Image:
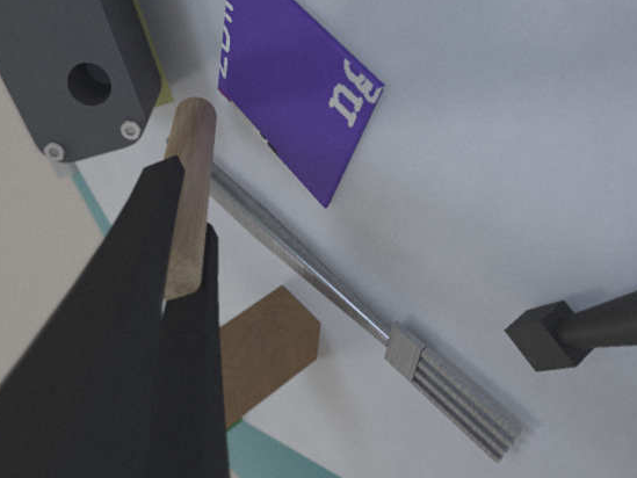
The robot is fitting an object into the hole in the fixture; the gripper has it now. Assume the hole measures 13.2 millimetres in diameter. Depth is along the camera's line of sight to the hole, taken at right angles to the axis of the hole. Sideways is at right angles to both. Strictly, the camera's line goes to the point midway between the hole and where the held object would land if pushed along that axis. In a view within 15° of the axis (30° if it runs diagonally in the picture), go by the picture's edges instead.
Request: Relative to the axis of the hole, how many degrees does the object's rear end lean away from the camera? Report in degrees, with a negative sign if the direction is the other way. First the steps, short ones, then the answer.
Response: Tip at x=195, y=116
50 mm back along its center line: x=179, y=209
If it were straight, that would be at x=180, y=191
The difference has a component of 16.0 px away from the camera
At about 3.9 px/mm, that's 16.0 / 3.9 = 4.1 mm
Its rear end leans asin(4.1 / 50) = 5° that way, so its tip points toward the camera
So: 5
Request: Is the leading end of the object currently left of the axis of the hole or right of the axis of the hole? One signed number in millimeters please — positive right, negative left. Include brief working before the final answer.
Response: Tip at x=195, y=116, hole at x=89, y=84
Gap along the axis ≈ 1.5 mm
Pushed straight in, it lands at x=196, y=115
Its miss has a component of 109.4 px right
Scale that way ≈ 3.41 px/mm
Offset = 109.4 / 3.41 = 32.1 mm
So: 32.1
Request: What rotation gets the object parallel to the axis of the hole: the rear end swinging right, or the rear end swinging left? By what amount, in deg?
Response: Left, 2°
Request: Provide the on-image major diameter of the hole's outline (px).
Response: 47 px
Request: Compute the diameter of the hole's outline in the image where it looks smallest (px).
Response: 41 px
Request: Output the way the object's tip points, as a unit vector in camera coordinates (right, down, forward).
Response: [0.01, -0.56, 0.83]
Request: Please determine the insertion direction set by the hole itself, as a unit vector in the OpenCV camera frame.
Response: [0.00, -0.49, 0.87]
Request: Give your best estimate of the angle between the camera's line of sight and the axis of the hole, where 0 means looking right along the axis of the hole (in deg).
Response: 22°
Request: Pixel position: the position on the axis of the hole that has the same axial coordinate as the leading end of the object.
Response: x=88, y=86
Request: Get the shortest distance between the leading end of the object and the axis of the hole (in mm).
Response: 32.9 mm
